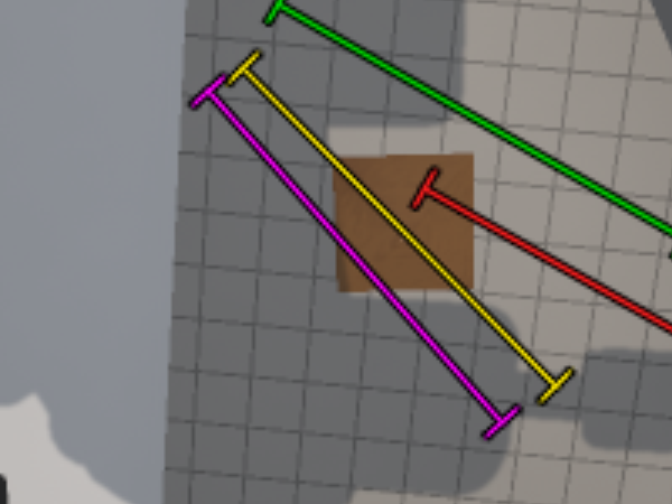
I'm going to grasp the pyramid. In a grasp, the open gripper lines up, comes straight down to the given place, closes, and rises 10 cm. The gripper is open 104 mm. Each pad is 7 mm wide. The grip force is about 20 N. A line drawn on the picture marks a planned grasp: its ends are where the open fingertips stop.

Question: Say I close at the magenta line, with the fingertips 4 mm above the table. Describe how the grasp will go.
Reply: It slips out of the fingers as they lift.
